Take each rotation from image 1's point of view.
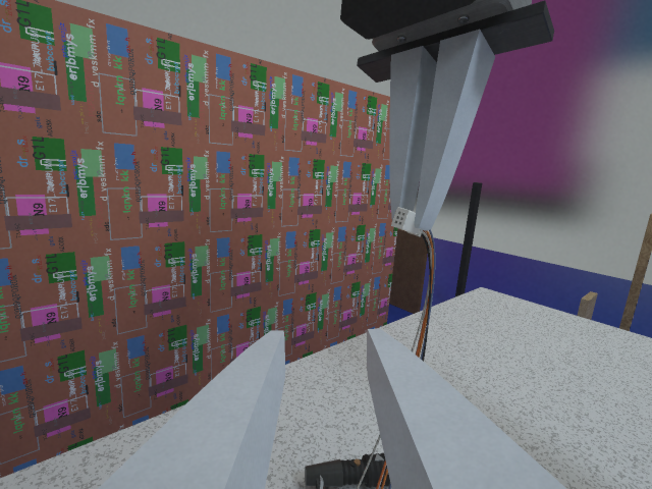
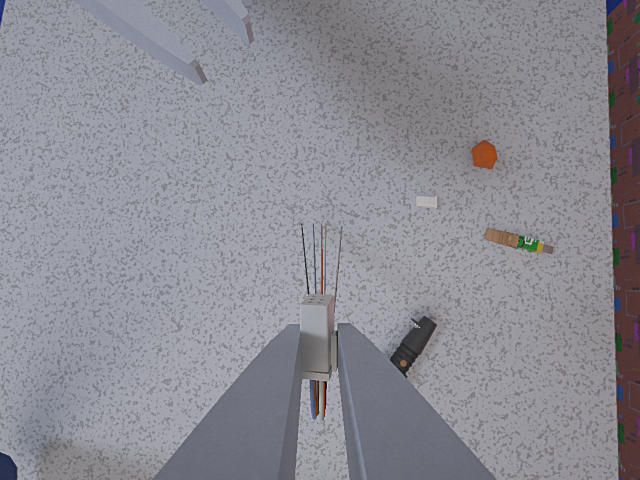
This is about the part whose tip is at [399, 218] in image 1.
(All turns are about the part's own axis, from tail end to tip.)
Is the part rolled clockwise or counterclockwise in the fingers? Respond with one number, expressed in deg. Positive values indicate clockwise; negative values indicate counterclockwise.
11.8
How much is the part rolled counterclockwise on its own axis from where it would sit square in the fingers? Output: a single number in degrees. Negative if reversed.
-11.8
